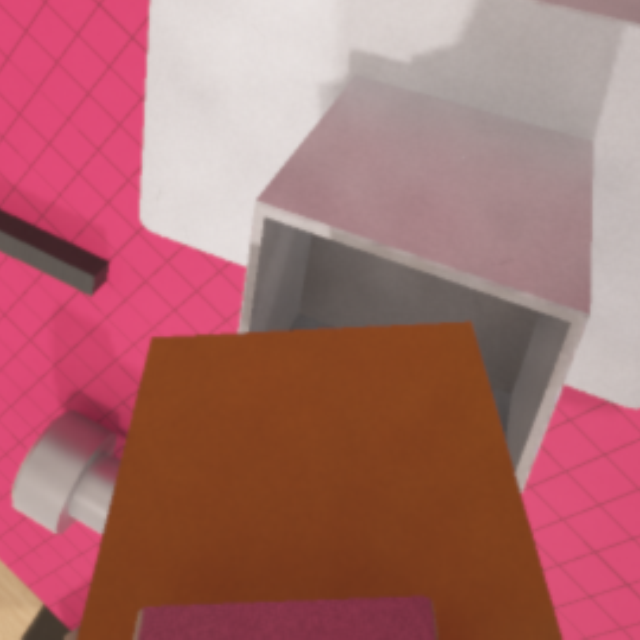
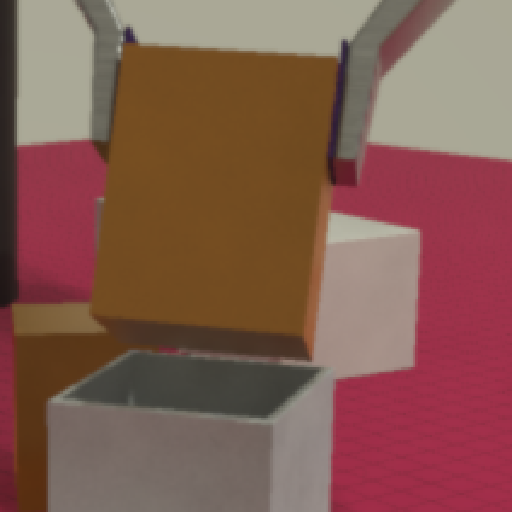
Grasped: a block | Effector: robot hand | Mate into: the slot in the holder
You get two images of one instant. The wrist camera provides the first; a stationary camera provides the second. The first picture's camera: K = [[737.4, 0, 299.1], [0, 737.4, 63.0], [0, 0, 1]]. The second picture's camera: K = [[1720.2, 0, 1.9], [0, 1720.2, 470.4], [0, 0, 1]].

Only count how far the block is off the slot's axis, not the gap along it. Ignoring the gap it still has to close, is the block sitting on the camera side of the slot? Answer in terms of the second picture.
Yes
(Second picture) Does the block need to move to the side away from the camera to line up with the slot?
Yes
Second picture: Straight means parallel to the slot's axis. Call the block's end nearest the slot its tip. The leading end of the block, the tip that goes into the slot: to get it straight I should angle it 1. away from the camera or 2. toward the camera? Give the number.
1
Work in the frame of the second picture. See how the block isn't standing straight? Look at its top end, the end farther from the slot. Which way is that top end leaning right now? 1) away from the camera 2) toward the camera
1
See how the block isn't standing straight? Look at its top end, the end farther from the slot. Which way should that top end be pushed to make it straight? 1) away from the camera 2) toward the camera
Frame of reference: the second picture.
2
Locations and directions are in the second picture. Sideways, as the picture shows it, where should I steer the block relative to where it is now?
Further left
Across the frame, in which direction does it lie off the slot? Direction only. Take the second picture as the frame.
right
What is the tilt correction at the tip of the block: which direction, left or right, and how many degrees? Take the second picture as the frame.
Right, 6.1°
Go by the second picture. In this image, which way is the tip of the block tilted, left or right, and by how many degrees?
Left, 6.1 degrees
